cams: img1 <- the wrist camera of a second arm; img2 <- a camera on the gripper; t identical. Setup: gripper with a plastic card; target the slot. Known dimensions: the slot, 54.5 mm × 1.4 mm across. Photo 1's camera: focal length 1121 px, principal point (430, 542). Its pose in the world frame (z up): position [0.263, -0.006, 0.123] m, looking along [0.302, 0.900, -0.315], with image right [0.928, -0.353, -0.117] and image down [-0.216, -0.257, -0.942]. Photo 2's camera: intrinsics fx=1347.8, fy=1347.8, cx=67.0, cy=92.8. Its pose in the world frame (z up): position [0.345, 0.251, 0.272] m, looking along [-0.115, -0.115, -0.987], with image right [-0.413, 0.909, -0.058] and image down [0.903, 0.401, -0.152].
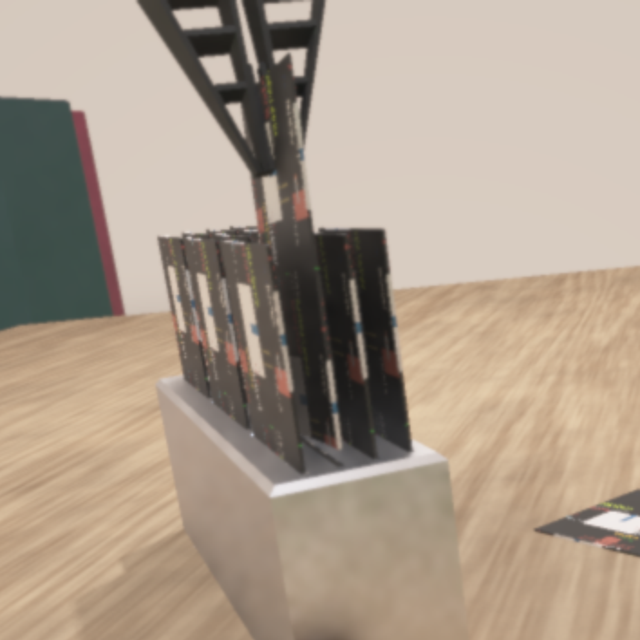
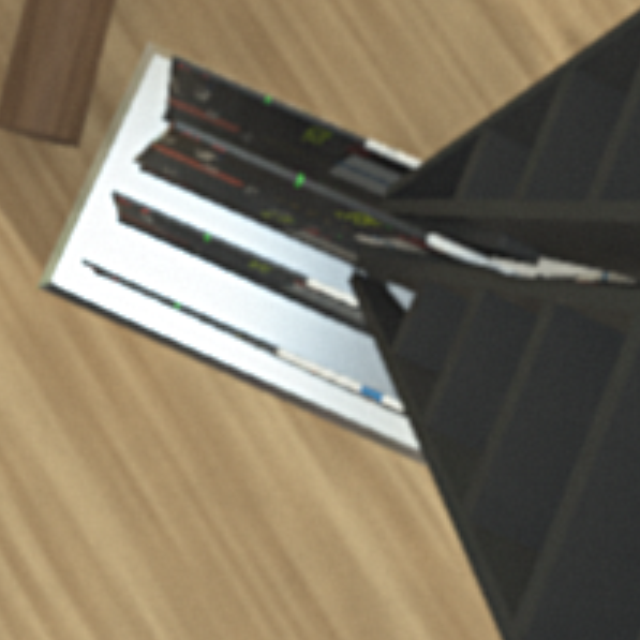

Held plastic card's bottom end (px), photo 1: (311, 438)
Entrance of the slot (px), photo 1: (311, 445)
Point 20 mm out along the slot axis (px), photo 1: (299, 367)
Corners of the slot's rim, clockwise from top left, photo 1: (284, 428), (289, 427), (342, 464), (337, 465)
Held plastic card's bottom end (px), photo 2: (293, 231)
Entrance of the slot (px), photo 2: (302, 237)
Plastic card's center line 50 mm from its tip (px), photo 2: (362, 238)
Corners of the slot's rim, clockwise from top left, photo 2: (148, 164), (463, 304), (460, 313), (144, 172)
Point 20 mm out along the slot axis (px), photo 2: (318, 231)
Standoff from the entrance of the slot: 2.2 mm
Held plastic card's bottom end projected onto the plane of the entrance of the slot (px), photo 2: (291, 232)
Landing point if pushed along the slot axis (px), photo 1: (312, 446)

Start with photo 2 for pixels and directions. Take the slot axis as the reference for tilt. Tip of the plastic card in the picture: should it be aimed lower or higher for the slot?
lower

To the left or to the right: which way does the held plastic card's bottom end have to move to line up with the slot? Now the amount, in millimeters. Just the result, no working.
Right, 1.6 mm

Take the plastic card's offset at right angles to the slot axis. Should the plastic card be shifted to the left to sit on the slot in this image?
No

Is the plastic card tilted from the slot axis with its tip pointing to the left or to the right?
Left

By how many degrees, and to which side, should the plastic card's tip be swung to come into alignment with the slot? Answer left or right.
3 degrees, right
